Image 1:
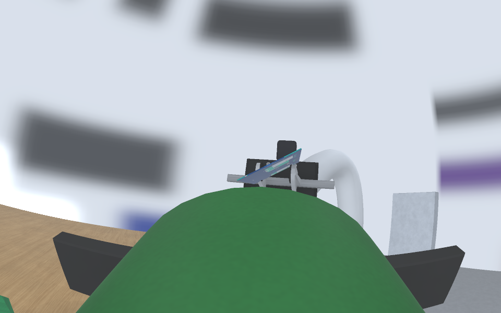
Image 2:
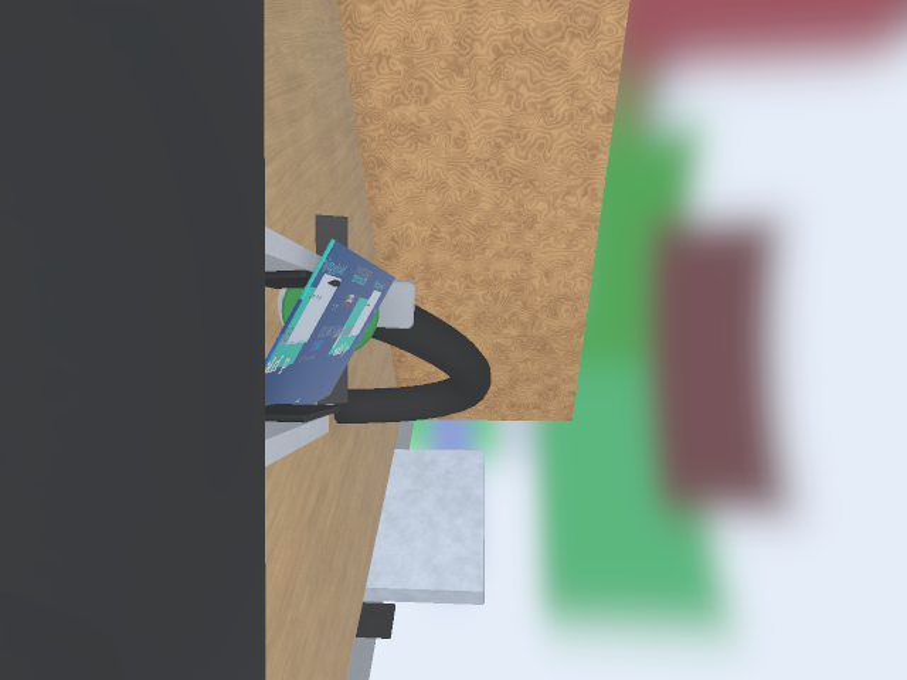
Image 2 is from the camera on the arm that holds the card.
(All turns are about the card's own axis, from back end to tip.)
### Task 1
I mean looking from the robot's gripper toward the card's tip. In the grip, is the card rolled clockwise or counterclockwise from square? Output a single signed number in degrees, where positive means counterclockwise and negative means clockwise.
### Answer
-30.1
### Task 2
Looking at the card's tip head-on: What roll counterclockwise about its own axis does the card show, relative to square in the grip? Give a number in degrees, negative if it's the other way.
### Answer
30.1
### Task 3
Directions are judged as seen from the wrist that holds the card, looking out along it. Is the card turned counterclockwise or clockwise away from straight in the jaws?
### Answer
Clockwise
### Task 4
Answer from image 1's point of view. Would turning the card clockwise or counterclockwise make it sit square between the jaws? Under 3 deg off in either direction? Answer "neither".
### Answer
Clockwise
